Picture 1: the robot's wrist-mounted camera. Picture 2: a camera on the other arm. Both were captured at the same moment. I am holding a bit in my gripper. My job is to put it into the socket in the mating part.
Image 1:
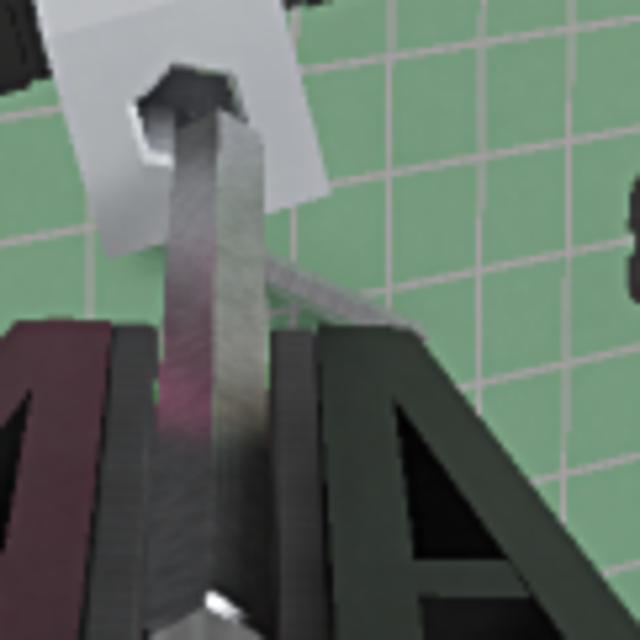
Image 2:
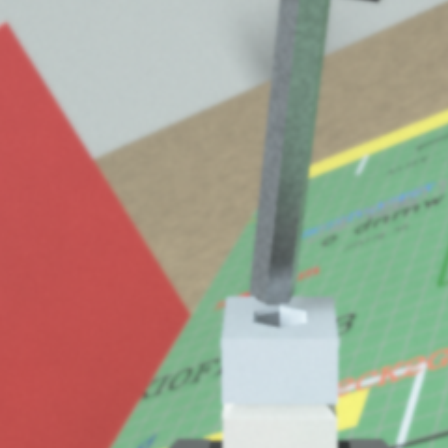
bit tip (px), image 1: [218, 156]
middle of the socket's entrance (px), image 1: [189, 117]
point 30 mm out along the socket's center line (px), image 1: [288, 469]
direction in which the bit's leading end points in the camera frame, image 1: [-0.01, -0.15, 0.99]
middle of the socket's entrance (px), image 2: [279, 316]
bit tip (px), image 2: [271, 295]
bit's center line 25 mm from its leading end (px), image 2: [298, 57]
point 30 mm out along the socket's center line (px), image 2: [279, 10]
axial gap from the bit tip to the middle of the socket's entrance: 1.7 mm
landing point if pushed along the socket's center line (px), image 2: [271, 311]
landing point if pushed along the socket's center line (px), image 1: [213, 139]
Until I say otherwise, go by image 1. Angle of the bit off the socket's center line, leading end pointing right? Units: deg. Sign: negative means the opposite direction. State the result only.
6
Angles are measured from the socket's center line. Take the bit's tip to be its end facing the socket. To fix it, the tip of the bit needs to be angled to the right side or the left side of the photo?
It needs to be angled to the left side.
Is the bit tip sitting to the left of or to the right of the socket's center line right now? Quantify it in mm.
right, 0.8 mm
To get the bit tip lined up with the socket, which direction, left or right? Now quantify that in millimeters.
left, 0.8 mm
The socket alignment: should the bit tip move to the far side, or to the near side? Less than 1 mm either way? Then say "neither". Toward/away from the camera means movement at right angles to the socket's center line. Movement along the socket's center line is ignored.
near side
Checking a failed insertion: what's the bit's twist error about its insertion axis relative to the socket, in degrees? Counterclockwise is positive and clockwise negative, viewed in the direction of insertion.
-15°
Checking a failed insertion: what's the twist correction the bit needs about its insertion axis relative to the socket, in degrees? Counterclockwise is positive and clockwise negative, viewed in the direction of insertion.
15°
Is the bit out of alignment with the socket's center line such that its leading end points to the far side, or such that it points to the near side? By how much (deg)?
far side, 11 degrees
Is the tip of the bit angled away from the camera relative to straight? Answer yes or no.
yes
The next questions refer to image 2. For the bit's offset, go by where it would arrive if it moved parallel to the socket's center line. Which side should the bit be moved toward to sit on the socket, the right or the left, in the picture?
right
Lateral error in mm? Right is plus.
-0.8 mm
